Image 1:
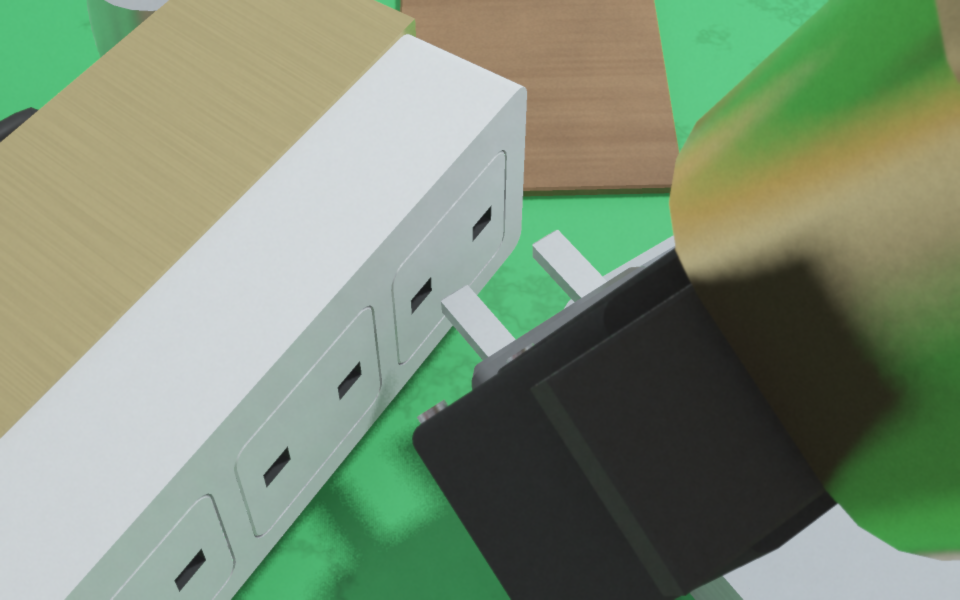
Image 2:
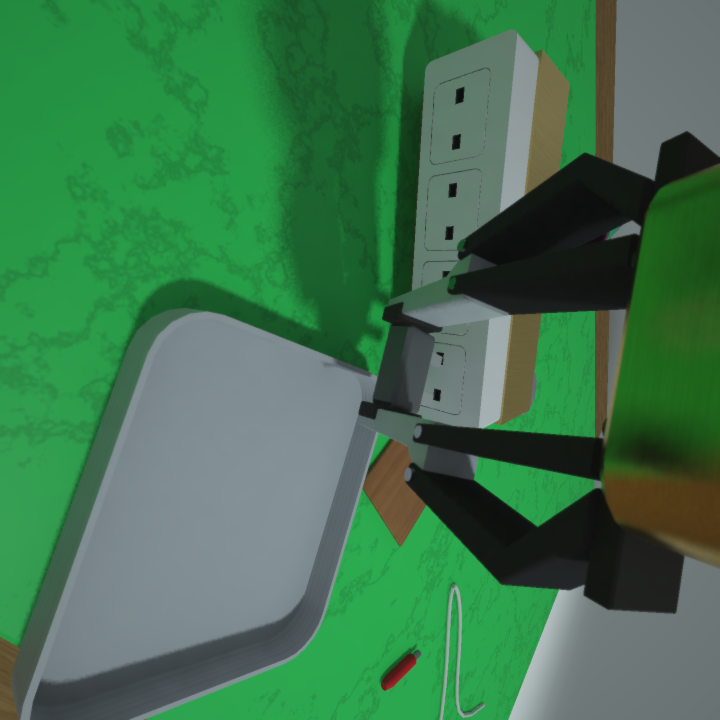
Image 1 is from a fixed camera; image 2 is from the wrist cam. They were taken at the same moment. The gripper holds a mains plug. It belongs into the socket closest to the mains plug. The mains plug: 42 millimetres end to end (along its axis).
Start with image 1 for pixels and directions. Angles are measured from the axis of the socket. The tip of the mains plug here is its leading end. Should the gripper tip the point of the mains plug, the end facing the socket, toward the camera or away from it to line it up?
Toward the camera
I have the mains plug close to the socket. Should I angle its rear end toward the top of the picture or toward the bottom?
Top
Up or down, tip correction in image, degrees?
Down 18°
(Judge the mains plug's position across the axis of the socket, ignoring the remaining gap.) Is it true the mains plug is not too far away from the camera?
Yes
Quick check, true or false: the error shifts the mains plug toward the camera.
True
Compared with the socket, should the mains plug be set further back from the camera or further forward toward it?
Further back
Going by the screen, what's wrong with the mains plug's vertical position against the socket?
It's high
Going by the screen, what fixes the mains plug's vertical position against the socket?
Bring it lower
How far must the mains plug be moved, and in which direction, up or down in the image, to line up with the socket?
2 mm down
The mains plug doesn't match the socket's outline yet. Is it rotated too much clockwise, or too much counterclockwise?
It's rotated too much counterclockwise.
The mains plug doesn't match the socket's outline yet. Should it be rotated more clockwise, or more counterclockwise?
It should be rotated more clockwise.
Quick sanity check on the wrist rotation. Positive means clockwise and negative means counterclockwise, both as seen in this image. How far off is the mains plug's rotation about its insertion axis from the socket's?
-3°
